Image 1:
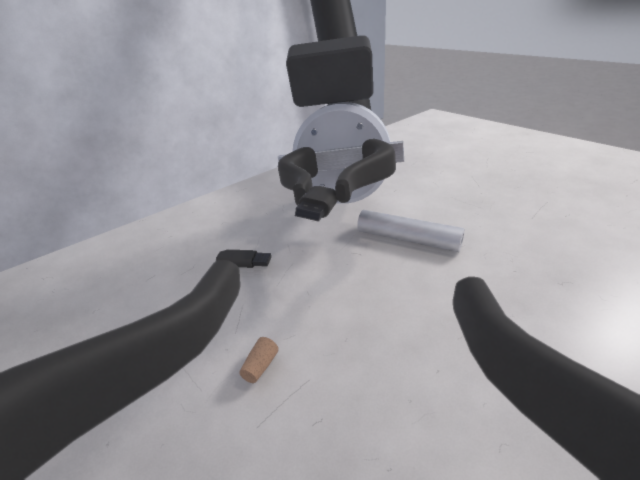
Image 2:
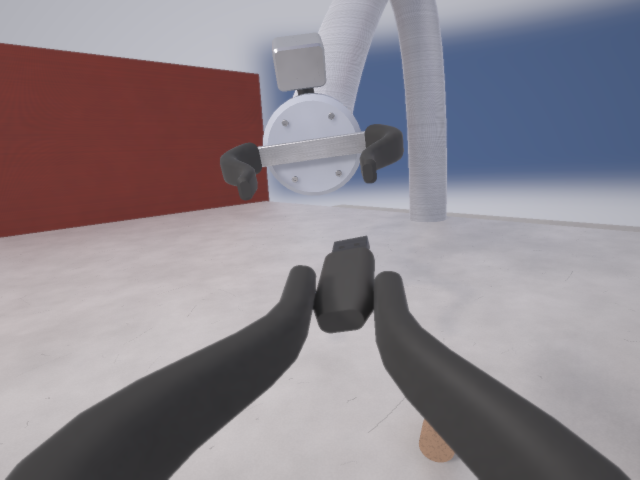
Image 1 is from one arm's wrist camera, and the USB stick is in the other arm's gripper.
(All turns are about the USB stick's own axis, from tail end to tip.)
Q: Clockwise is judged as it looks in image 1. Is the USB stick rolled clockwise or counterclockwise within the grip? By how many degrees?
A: clockwise, 17°
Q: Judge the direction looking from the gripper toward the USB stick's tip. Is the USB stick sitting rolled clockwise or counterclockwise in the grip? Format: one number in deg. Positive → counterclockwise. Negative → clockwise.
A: 17
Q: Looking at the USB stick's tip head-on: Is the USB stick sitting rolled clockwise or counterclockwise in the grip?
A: clockwise
